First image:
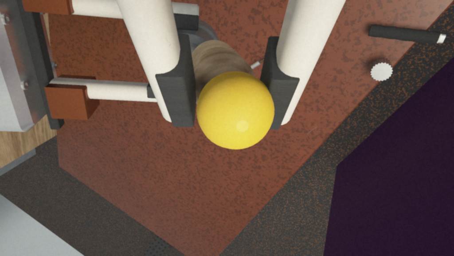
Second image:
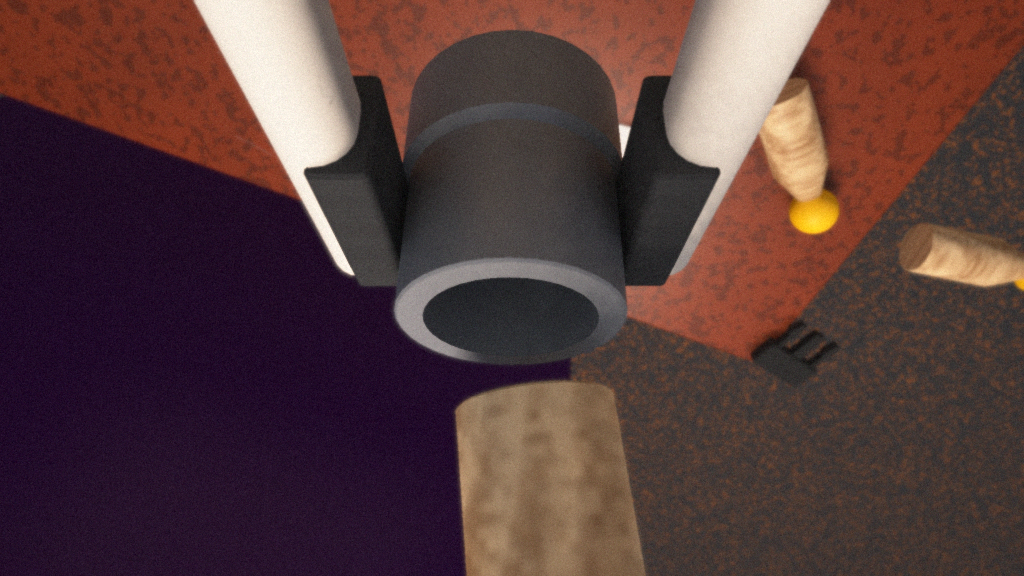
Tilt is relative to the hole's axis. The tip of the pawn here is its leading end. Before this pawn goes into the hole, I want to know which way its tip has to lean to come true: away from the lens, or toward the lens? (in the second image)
Away from the lens
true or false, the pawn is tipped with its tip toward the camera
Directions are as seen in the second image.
true
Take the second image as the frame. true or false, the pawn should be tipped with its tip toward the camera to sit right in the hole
false
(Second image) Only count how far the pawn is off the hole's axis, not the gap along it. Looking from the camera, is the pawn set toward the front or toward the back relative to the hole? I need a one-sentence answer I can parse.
It is set toward the back.
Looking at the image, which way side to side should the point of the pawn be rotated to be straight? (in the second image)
Right
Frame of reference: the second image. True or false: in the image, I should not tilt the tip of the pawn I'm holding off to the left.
True
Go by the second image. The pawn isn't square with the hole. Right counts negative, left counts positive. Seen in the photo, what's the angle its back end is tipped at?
-7°
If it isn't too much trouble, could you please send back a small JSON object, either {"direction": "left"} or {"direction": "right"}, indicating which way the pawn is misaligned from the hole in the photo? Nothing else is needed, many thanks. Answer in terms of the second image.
{"direction": "right"}
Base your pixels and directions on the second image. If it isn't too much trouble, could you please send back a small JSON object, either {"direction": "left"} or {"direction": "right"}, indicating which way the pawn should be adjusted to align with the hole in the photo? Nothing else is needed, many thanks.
{"direction": "left"}
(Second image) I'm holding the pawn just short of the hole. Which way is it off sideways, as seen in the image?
Right.
